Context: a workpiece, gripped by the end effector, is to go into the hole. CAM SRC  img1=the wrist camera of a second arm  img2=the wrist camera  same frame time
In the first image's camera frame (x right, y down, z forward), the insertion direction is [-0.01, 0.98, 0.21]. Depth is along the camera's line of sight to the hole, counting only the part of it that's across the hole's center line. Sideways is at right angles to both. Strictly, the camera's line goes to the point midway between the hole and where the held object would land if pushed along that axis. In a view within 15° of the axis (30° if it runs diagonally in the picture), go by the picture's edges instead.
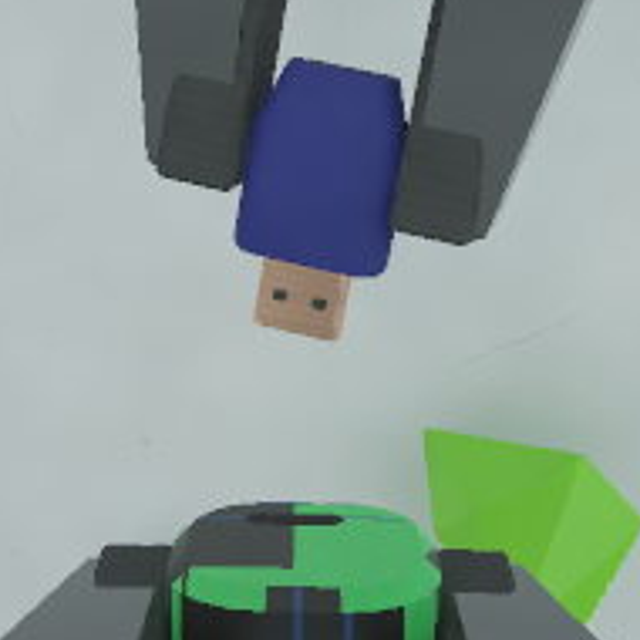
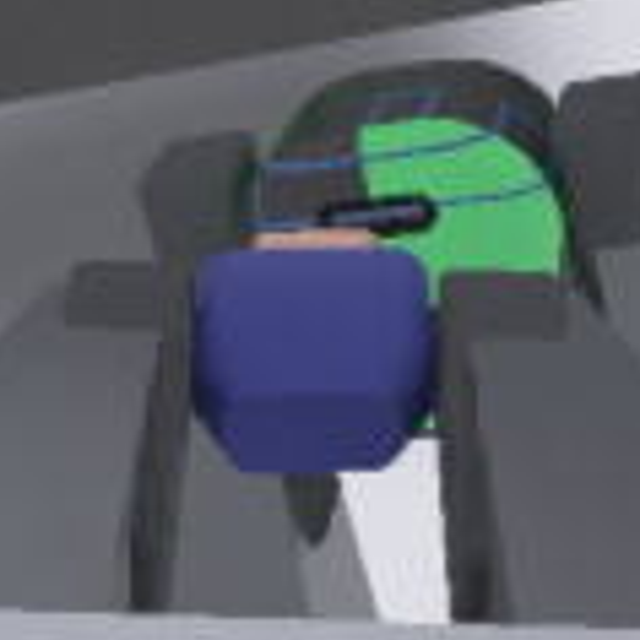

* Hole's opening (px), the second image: [376, 218]
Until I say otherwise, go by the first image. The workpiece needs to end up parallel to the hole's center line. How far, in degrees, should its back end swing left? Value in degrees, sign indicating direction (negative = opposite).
9
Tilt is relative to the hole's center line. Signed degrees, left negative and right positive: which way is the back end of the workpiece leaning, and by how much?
+9°
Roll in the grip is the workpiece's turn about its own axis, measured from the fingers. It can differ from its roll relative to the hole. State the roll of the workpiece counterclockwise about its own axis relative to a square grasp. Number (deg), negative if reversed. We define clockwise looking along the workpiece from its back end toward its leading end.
3
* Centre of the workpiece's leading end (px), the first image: [295, 330]
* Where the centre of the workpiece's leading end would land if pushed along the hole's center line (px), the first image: [294, 503]
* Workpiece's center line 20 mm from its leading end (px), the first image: [335, 118]
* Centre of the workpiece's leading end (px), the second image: [315, 247]
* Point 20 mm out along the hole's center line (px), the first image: [297, 305]
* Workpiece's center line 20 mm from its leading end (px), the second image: [313, 396]
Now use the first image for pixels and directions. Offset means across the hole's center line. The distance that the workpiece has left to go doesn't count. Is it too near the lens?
No
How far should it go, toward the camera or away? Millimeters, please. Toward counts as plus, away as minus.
+5 mm
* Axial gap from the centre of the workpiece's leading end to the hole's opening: 17 mm
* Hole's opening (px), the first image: [295, 519]
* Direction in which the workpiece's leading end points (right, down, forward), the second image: [0.04, -0.30, 0.95]
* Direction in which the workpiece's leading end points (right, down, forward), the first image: [-0.17, 0.94, 0.29]
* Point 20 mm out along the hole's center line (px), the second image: [324, 333]
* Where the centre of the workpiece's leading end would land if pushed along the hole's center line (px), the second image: [360, 159]
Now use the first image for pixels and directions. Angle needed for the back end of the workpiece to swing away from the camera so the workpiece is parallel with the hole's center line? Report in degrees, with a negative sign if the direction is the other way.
5
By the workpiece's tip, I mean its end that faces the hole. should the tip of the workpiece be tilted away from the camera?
no
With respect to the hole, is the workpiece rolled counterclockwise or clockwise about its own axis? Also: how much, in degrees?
Clockwise, 11 degrees
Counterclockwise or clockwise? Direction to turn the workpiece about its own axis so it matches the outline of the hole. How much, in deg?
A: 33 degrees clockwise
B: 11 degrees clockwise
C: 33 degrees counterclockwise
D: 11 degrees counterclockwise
D
